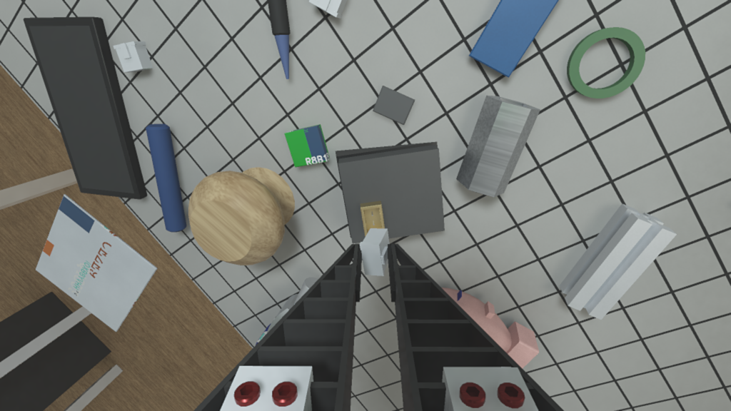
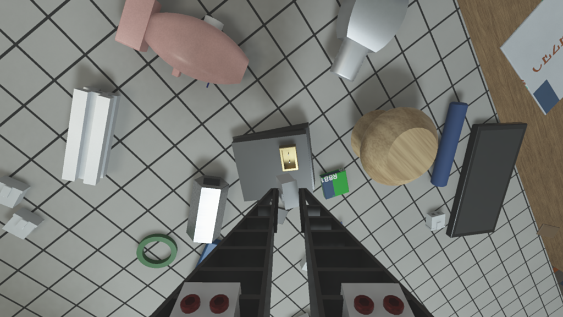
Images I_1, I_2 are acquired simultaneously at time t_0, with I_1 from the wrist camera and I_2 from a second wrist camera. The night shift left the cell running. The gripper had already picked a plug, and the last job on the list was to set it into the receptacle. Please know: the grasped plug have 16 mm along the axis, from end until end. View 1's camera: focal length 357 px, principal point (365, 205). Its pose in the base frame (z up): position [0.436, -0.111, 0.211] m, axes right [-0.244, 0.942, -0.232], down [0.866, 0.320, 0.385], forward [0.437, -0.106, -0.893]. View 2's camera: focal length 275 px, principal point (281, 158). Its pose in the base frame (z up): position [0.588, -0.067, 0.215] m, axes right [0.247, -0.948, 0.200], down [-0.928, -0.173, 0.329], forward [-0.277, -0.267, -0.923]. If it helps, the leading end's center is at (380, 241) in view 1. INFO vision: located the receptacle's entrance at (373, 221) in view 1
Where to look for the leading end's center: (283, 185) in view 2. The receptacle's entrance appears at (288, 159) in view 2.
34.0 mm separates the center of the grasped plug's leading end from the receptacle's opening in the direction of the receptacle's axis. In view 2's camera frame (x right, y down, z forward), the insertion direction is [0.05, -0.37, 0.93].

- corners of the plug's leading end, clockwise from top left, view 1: (370, 228), (387, 228), (391, 255), (374, 254)
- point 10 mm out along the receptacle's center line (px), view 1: (373, 228)
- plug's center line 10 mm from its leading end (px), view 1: (375, 252)
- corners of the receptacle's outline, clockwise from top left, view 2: (281, 150), (293, 148), (296, 168), (284, 169)
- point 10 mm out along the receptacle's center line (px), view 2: (288, 164)
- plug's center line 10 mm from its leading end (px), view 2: (288, 191)
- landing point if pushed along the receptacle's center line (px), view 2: (285, 164)
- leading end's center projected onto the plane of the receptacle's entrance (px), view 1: (377, 214)
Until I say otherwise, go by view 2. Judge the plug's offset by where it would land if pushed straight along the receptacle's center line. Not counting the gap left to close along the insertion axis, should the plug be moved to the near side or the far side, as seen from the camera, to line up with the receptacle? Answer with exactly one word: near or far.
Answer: near
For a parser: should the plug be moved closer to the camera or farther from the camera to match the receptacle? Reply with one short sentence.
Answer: It should be moved closer to the camera.
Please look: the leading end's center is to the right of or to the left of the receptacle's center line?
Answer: left
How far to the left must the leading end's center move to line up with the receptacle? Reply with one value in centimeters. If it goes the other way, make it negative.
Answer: -0.20
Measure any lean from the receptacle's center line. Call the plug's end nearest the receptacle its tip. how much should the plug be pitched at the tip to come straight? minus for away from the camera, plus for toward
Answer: +7°
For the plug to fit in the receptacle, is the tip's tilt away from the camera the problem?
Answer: Yes
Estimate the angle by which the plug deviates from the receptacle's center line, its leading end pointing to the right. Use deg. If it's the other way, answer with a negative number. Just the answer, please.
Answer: -18
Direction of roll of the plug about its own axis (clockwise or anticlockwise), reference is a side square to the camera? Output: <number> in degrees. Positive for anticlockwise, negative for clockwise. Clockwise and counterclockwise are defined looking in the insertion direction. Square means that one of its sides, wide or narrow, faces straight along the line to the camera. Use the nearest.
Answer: -26
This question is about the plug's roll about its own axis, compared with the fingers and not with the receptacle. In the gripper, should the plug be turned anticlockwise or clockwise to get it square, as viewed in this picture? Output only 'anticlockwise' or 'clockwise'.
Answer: clockwise
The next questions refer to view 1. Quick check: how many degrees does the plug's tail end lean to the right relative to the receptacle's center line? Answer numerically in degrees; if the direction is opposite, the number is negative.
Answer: -19
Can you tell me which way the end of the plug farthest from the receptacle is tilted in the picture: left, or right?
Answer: Left
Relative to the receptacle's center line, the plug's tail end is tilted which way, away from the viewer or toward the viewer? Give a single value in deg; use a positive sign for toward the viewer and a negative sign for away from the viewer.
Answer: -3
